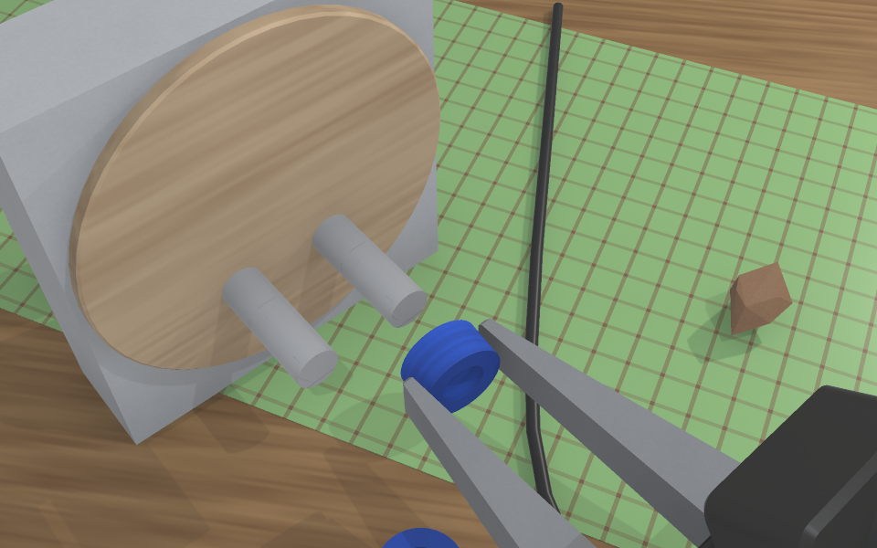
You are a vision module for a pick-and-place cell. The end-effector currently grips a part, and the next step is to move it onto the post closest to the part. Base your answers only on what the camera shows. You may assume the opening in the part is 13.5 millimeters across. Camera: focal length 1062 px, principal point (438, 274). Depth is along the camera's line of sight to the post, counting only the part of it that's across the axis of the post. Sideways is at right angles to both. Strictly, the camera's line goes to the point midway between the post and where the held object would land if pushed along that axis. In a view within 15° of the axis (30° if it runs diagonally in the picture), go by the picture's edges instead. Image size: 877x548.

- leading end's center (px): (437, 352)
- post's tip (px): (409, 309)
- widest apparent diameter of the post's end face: 47 px
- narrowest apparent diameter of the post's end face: 23 px
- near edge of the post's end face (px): (400, 301)
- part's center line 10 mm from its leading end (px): (457, 377)
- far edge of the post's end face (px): (417, 317)
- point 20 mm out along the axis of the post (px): (455, 354)
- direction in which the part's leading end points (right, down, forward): [-0.56, -0.64, 0.52]
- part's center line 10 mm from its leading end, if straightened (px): (460, 375)
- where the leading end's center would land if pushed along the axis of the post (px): (410, 325)
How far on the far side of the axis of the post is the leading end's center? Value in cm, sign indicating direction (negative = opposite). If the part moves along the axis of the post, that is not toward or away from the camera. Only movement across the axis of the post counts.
0.69
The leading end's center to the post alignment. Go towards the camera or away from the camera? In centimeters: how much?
towards, 0.69 cm
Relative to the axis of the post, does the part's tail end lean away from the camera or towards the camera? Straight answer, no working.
towards
